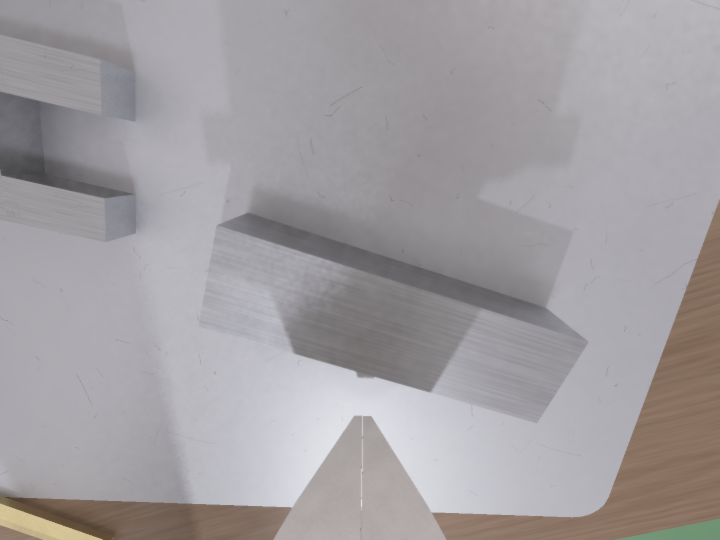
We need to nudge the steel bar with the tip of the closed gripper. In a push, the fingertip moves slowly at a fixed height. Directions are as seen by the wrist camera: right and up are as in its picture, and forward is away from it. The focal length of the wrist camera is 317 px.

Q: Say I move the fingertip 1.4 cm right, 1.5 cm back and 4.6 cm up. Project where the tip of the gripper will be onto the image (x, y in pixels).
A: (402, 318)

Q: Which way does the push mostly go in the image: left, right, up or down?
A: up

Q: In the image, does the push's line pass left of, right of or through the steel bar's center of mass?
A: Right of it

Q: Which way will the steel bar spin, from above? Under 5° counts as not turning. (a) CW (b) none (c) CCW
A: c
